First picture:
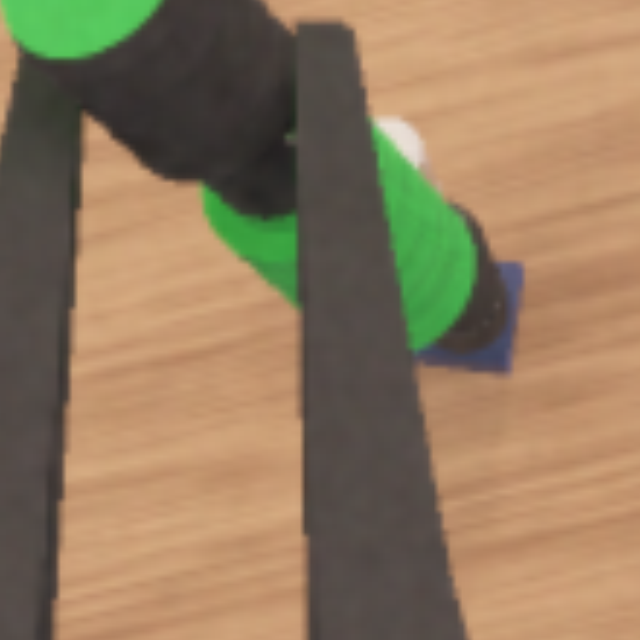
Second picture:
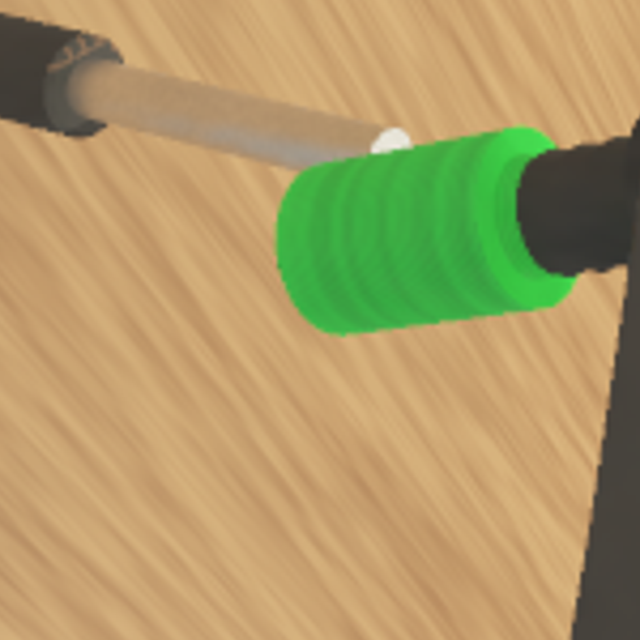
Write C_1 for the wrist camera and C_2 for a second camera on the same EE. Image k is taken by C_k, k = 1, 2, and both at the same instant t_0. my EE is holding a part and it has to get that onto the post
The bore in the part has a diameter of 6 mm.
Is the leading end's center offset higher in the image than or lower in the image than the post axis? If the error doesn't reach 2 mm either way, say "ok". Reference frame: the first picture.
lower
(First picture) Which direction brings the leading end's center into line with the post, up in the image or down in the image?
up
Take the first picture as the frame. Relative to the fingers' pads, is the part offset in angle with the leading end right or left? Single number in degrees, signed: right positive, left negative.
25.3
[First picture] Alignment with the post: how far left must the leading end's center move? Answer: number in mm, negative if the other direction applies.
0.5
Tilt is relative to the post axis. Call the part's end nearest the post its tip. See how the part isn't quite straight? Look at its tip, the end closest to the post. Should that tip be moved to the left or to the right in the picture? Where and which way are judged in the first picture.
Left
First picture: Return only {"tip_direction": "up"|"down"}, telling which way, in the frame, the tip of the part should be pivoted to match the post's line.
{"tip_direction": "up"}
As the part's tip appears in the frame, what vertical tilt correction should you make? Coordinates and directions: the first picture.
Tip tilted up
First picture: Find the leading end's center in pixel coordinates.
[392, 275]
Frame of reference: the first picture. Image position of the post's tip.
[387, 151]
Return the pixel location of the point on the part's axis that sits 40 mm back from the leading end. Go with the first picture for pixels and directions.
[165, 46]
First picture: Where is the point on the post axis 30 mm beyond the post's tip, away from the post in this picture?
[334, 43]
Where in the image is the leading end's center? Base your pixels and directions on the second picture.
[332, 249]
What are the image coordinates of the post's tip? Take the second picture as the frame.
[390, 161]
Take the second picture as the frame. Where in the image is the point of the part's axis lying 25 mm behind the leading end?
[585, 209]
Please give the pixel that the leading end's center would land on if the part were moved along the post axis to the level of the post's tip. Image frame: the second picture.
[311, 243]
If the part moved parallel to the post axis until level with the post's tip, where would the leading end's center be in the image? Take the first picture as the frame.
[396, 281]
